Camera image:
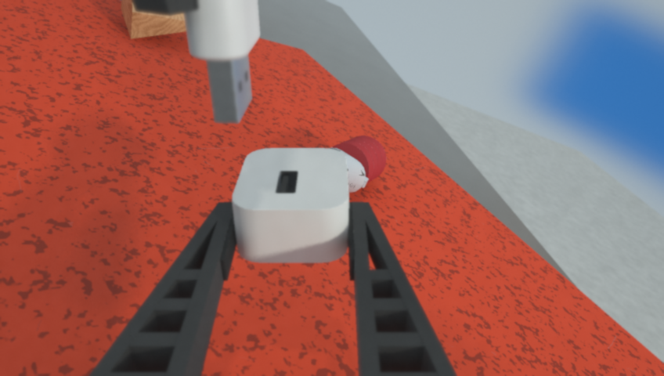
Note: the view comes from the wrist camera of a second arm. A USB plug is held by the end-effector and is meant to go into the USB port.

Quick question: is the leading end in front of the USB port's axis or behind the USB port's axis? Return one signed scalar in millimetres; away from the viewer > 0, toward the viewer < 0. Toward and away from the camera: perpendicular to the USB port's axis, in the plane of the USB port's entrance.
-28
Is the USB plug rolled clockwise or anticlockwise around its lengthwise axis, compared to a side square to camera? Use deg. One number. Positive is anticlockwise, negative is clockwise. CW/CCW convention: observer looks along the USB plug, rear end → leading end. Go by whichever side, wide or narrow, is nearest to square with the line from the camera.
-15
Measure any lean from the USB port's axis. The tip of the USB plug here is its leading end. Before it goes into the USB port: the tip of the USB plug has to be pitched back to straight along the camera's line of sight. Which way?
Toward the lens
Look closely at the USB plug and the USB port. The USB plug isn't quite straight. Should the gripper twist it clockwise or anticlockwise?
anticlockwise
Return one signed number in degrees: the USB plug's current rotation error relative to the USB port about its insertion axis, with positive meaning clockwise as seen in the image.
3
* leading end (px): (234, 110)
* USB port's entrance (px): (287, 181)
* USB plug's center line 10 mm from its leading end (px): (228, 57)
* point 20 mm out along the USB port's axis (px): (283, 110)
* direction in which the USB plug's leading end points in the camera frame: [0.00, 0.85, 0.52]
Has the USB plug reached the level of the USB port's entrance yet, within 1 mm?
no
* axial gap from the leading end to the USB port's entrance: 31 mm
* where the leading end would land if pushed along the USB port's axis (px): (247, 245)
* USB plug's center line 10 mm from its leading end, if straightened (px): (228, 56)
